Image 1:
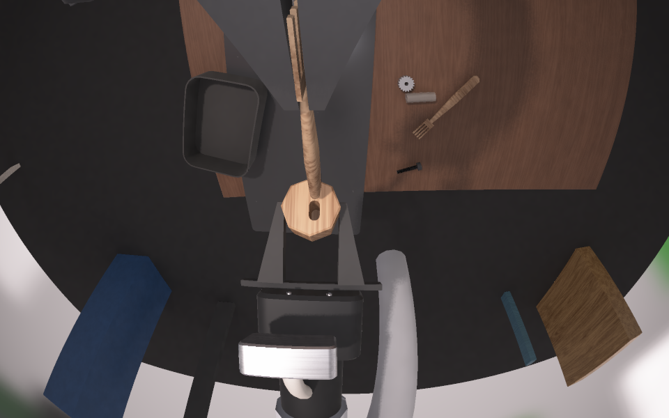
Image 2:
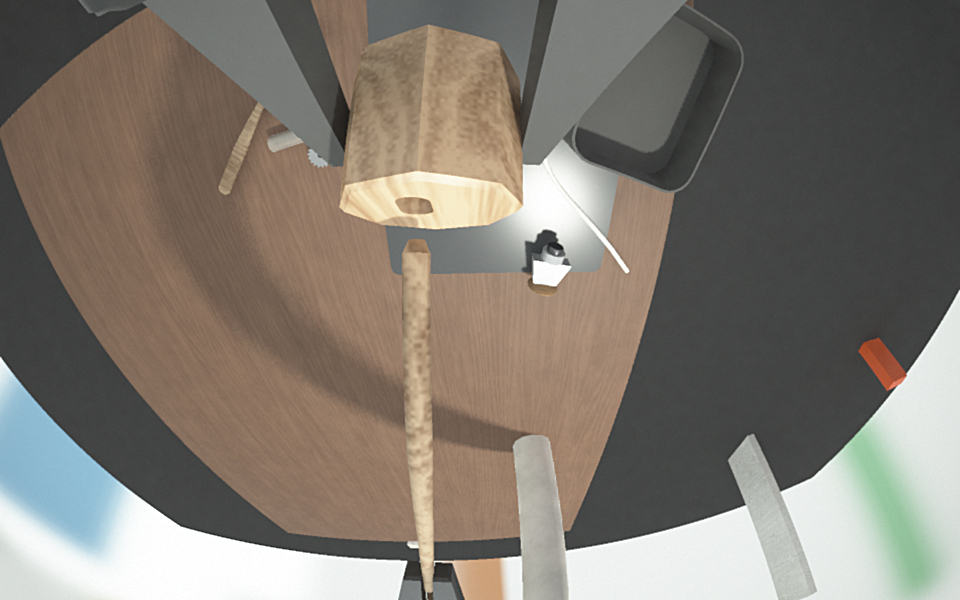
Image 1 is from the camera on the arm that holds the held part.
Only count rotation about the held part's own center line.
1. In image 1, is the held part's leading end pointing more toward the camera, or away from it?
away
